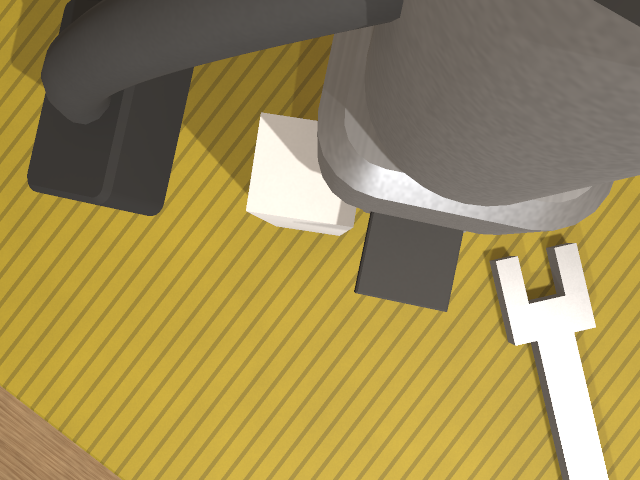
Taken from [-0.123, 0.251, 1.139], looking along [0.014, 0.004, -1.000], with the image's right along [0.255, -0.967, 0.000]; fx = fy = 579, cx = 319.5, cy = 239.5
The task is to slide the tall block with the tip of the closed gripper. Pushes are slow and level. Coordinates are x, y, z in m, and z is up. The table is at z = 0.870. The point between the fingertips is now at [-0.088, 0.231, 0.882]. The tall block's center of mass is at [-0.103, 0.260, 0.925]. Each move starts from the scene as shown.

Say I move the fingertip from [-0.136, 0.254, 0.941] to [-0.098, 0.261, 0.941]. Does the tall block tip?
Yes.

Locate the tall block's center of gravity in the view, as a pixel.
[310, 189]

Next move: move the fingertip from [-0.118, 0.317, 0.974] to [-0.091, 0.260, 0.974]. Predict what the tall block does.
It starts to tip over.
